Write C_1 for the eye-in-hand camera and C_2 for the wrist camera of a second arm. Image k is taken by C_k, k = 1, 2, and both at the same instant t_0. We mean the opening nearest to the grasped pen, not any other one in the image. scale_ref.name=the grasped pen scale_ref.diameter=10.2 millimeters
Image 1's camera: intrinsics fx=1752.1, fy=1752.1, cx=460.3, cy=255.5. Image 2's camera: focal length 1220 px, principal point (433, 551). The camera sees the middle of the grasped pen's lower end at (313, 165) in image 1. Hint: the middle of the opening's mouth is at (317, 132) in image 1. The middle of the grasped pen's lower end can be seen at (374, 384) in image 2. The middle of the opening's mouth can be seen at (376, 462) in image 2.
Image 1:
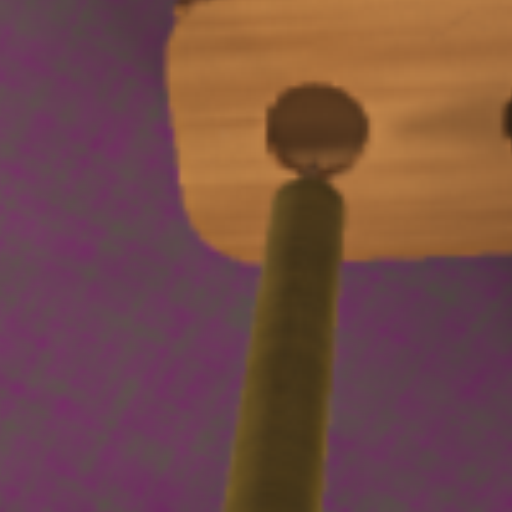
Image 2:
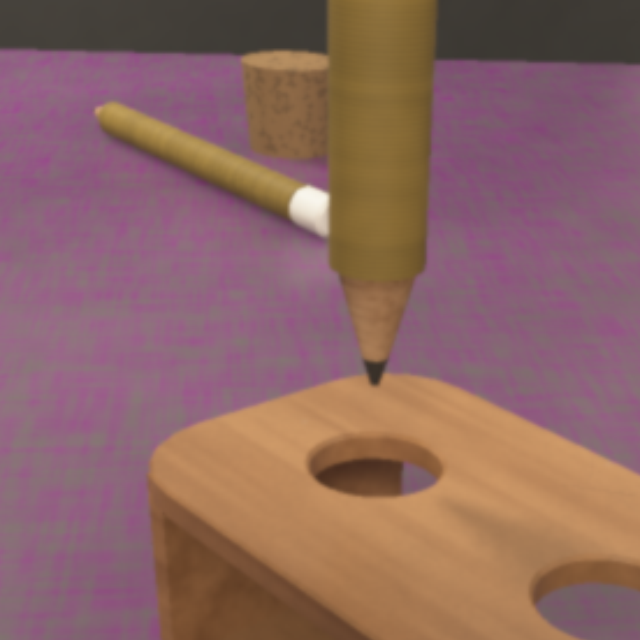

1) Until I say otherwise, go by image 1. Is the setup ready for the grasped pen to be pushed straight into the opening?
Yes. It's lined up and straight, so guide it straight in.
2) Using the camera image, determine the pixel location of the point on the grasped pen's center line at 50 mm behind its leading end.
(291, 355)
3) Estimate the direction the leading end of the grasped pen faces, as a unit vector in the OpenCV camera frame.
[-0.02, -0.49, 0.87]
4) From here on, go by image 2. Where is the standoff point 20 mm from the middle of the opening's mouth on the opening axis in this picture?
(380, 295)
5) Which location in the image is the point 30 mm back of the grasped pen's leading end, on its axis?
(380, 99)
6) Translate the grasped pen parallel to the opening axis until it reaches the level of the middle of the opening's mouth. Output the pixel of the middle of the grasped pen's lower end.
(372, 463)
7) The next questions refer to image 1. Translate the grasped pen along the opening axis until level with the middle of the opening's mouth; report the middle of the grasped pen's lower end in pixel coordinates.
(316, 135)
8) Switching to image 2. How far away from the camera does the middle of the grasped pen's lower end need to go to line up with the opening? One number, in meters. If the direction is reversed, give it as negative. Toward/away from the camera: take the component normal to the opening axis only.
0.000
